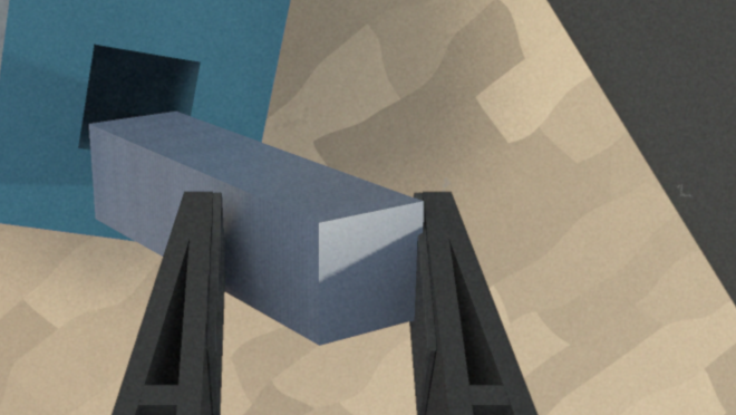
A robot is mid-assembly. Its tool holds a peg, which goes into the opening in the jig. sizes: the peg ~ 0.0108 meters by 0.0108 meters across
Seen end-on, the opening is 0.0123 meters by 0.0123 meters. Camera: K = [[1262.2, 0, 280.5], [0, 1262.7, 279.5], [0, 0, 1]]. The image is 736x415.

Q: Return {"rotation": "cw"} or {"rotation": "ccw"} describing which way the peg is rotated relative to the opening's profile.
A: {"rotation": "ccw"}

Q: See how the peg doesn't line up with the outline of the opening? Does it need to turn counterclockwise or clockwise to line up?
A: clockwise

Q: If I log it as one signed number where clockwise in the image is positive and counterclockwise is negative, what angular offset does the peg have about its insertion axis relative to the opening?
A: -12°

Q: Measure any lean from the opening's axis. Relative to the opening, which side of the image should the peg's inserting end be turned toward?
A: Right

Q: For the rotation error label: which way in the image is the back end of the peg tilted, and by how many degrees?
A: Right, 22°

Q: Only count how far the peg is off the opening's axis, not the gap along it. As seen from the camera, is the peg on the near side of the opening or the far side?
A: far

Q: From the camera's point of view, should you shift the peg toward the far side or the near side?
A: The near side

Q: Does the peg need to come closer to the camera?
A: Yes.

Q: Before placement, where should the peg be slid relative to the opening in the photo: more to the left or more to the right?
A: It should be slid more to the right.
